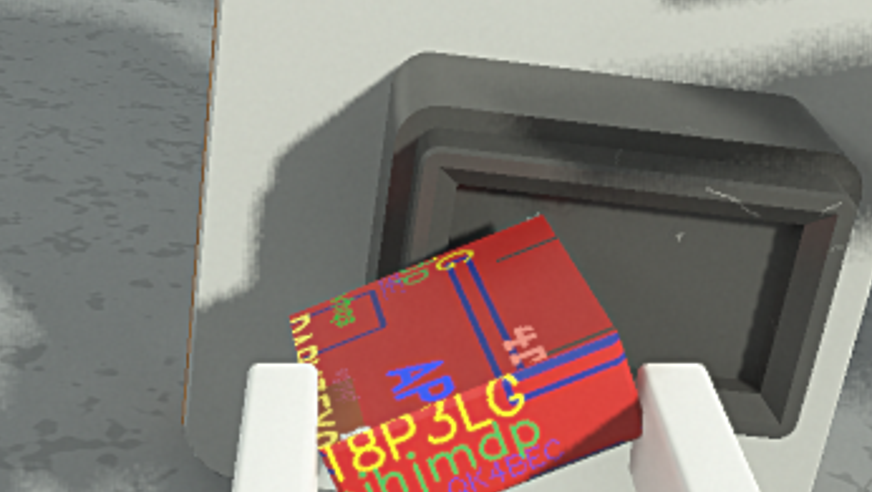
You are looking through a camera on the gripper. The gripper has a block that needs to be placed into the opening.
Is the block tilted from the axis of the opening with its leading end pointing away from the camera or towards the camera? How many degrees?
2° towards

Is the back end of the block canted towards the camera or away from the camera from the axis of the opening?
Away

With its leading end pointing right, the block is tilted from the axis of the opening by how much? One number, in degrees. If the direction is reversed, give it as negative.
-7

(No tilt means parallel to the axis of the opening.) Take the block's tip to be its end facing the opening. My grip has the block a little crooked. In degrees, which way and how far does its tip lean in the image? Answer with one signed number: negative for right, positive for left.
7°

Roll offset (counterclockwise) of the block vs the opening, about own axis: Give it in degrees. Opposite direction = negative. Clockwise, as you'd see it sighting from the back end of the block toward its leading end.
28
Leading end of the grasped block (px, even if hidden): (431, 308)
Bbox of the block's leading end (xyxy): [296, 219, 564, 393]
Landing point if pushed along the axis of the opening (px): (430, 300)
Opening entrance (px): (616, 301)

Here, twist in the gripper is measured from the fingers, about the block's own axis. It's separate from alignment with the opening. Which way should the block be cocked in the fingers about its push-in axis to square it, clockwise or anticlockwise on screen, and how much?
clockwise, 21°

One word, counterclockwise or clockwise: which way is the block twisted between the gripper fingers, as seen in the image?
counterclockwise
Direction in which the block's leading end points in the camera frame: [-0.13, -0.47, 0.87]

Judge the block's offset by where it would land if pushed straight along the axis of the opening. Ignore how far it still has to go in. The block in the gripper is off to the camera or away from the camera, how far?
To the camera, 4 mm.

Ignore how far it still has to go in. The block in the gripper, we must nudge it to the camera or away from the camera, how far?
Away from the camera, 4 mm.
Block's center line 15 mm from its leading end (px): (462, 382)
